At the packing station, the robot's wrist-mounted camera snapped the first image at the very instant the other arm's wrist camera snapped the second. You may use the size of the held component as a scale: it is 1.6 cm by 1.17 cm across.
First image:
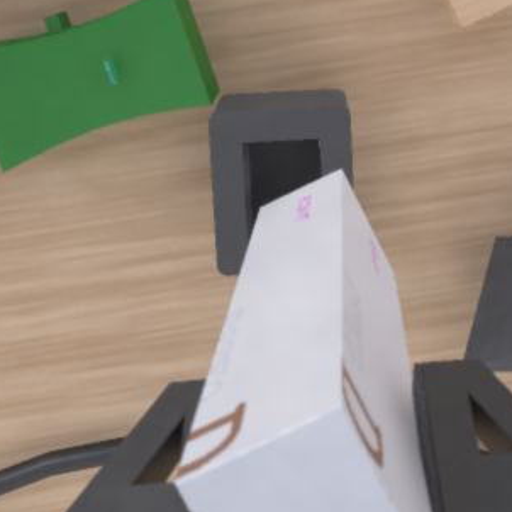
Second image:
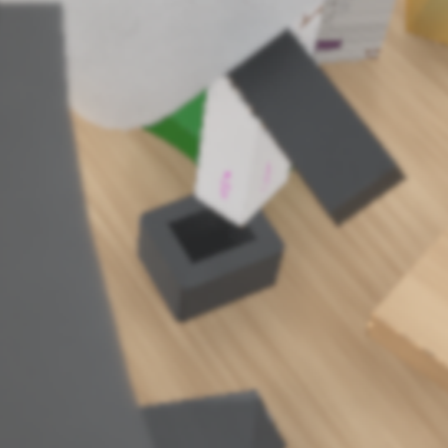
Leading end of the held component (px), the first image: (328,241)
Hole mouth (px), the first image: (283,191)
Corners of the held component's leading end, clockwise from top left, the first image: (260,207), (341,168), (395,274), (315,313)
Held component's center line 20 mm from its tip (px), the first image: (325,311)
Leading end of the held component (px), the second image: (241,188)
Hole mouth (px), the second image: (211,231)
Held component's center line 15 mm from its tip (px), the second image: (248,140)
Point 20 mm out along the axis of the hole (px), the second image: (220,177)
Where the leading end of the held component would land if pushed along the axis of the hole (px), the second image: (228,252)
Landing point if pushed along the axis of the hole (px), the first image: (324,185)
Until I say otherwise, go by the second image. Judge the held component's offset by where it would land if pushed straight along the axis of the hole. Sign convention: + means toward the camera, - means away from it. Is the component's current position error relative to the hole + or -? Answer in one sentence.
The error is +.
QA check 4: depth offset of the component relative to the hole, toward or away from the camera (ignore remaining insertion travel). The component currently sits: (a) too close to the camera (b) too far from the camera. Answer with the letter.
a
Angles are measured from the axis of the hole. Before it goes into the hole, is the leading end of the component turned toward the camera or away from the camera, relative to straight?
toward
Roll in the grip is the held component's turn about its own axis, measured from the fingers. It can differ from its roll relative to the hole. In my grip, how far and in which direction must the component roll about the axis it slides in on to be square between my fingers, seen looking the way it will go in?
23.6° clockwise
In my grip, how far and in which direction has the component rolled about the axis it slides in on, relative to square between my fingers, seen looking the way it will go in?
23.6° counterclockwise
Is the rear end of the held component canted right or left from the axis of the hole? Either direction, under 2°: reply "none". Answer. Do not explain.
none
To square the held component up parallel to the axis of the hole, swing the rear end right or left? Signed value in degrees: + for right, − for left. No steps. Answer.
0.9
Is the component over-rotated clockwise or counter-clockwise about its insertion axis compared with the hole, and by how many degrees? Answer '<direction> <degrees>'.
counter-clockwise 23.7
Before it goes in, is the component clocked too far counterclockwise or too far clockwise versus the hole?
counterclockwise
